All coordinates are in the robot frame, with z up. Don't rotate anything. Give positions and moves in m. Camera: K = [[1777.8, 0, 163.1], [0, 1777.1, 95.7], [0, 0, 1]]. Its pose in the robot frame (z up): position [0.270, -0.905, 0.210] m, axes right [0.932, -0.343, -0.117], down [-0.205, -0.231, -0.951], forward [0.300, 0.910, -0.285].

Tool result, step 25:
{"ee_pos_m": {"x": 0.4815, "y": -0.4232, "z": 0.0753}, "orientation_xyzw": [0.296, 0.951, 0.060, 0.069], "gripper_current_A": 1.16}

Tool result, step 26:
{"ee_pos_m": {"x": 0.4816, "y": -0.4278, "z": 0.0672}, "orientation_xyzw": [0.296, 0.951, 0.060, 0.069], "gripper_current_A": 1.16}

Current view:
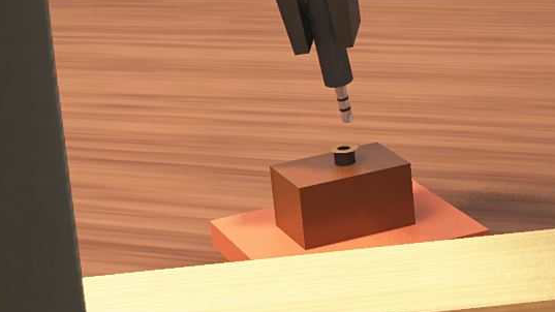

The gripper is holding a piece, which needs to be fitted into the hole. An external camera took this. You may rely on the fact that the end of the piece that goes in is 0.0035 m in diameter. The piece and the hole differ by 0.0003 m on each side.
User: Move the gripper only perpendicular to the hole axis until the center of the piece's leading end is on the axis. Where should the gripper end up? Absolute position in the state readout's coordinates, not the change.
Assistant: {"x": 0.4762, "y": -0.4347, "z": 0.0672}
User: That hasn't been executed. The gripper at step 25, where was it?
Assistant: {"x": 0.4815, "y": -0.4232, "z": 0.0753}
